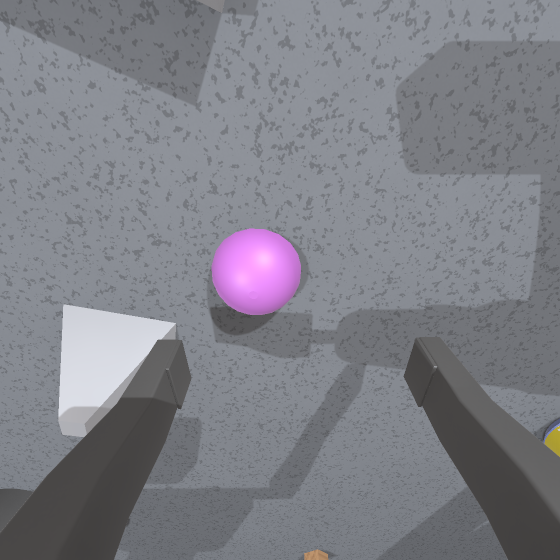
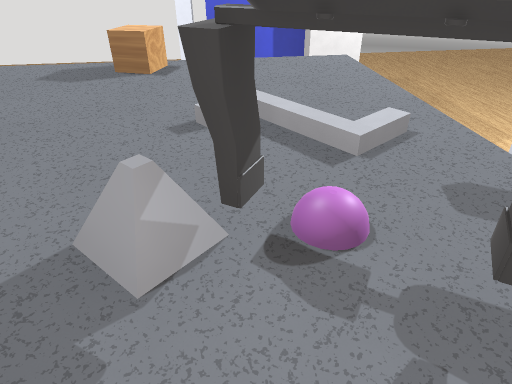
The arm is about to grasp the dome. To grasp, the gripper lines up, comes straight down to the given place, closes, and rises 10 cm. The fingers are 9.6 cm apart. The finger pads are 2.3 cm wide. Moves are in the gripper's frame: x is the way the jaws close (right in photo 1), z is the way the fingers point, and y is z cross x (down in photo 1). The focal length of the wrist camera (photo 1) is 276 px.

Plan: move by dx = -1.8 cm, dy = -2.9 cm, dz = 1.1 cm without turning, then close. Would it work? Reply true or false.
false

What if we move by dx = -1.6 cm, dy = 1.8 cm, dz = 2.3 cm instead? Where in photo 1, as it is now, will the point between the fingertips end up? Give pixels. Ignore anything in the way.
(264, 351)

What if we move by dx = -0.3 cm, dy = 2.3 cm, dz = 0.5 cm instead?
(289, 384)

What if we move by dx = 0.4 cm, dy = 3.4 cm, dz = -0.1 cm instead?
(303, 409)
